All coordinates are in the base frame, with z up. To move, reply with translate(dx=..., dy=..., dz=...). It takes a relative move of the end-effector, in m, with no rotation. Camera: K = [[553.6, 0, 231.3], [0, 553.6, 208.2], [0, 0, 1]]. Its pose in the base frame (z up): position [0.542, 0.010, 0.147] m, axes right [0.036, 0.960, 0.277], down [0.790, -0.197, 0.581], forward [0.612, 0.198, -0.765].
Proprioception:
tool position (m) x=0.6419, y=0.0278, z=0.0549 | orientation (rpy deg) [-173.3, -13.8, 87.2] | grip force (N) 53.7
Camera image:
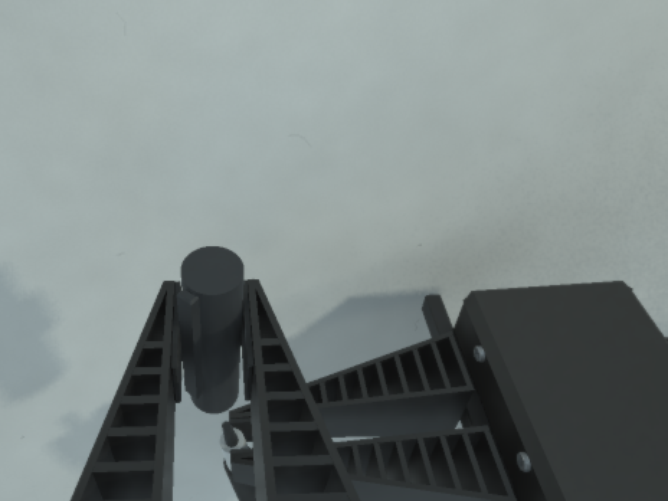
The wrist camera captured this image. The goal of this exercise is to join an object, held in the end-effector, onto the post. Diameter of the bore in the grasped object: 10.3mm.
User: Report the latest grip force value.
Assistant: 53.7 N

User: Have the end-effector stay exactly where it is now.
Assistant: translate(dx=0.0000, dy=0.0000, dz=0.0000)
